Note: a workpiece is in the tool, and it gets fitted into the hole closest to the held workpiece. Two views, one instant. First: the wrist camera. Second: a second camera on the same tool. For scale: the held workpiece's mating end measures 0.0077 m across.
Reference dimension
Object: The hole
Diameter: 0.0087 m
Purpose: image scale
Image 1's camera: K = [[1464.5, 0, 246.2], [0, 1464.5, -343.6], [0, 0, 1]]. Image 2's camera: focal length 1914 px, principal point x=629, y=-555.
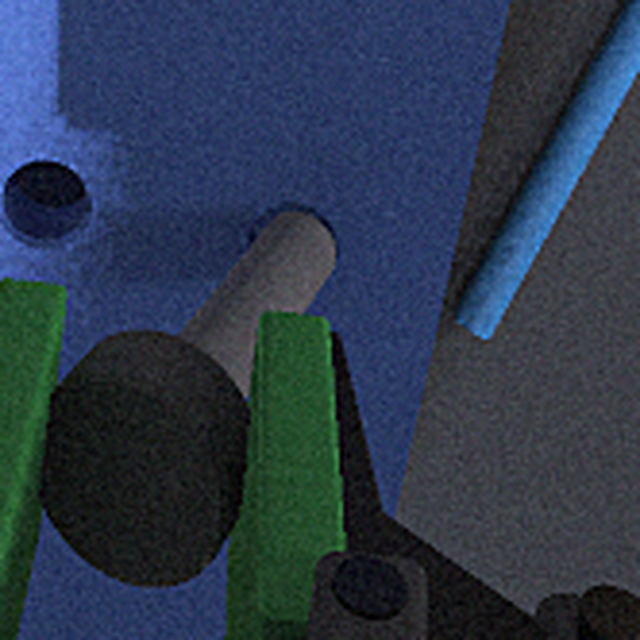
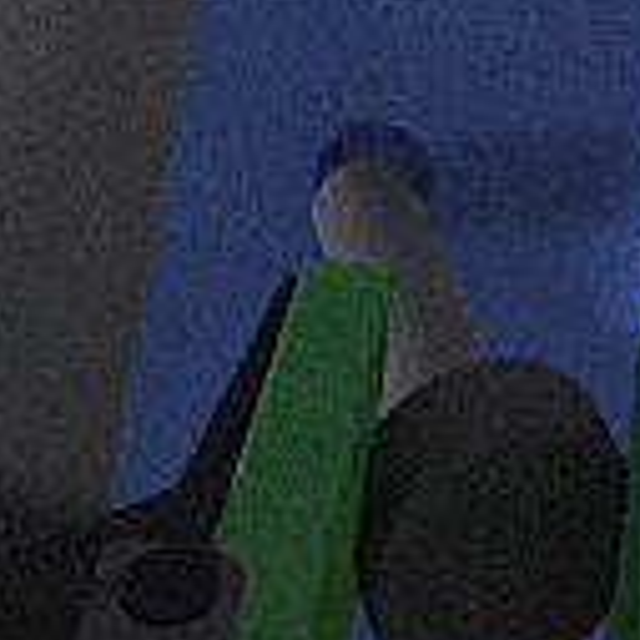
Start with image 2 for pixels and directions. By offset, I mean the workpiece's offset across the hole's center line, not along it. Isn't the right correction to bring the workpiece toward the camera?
Yes

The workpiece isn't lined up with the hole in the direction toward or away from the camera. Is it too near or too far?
Too far

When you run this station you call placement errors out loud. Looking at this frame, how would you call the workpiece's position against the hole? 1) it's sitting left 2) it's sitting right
1

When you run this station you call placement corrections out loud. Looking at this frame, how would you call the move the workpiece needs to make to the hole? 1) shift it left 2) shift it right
2

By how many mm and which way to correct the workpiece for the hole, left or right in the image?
0.9 mm right

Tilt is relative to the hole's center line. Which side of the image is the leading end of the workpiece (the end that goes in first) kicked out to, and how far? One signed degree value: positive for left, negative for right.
21°

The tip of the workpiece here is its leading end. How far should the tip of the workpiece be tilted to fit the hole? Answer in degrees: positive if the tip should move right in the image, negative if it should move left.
+21°
